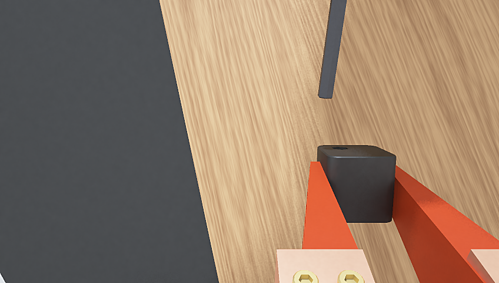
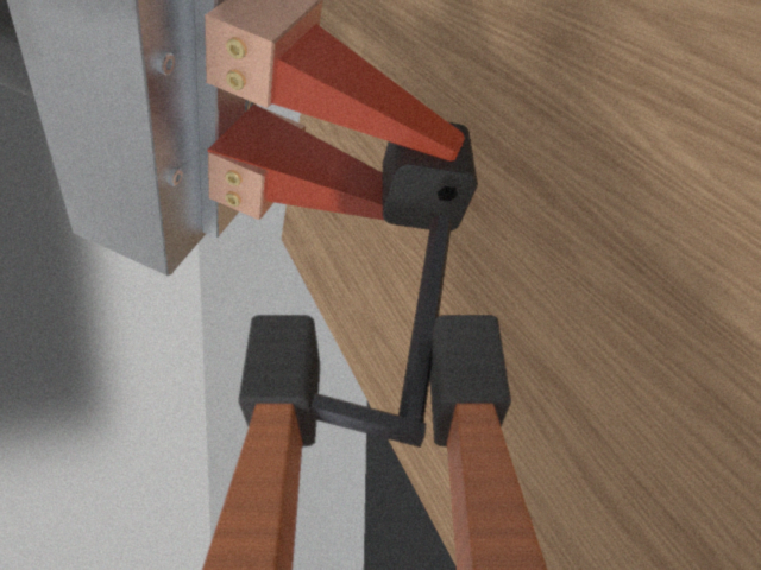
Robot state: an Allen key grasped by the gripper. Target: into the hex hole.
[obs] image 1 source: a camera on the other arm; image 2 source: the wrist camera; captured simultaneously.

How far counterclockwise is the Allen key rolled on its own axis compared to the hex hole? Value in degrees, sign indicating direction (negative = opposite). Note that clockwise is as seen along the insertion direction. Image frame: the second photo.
-1
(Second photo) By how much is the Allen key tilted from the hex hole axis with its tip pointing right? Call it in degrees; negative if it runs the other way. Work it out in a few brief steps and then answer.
Tip at [441, 220]
50 mm back along its center line: [407, 439]
If it were straight, that would be at [463, 439]
The difference has a component of 55.4 px left
At about 6.06 px/mm, that's 55.4 / 6.06 = 9.1 mm
Its back end leans asin(9.1 / 50) = 10° that way, so its tip points right
Final answer: 10
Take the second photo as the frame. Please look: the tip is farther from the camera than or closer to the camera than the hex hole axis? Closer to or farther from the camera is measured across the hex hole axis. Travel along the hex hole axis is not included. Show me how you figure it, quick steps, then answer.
The second photo: tip at [441, 220], hex hole at [447, 193]
The first photo: tip at [324, 97], hex hole at [339, 148]
Let g be the gap along the axis, d the offset away from the second photo's camera, and s the offset to the right in the second photo
s ≈ -2.0 mm
In the second photo it looks 5.6 mm out along the axis: 0.69 g + 0.73 d + 0.01 s = 5.6
In the first photo it looks 15.2 mm out along the axis: 0.99 g + 0.1 d + 0.14 s = 15.2
Solving: g = 16.4 mm, d = -7.8 mm
Final answer: Closer
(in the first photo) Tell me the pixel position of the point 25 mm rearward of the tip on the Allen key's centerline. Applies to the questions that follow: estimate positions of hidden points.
[337, 9]
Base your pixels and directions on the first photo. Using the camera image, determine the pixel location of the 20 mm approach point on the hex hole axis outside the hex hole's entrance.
[342, 86]
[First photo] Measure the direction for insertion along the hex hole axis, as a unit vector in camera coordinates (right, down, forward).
[0.00, 0.99, 0.16]
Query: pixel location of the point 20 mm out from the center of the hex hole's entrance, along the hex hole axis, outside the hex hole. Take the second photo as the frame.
[454, 255]
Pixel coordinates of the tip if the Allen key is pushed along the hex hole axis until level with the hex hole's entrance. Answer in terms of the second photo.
[436, 170]
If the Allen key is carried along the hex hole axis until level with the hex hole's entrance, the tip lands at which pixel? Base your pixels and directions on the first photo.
[322, 150]
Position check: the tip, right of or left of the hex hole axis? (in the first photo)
Left
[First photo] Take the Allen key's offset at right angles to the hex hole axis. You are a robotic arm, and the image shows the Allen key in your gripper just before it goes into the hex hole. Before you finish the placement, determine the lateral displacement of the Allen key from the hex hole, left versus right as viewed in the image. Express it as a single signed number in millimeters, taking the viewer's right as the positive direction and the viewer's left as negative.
-5.3 mm
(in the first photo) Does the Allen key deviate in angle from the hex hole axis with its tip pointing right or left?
Left
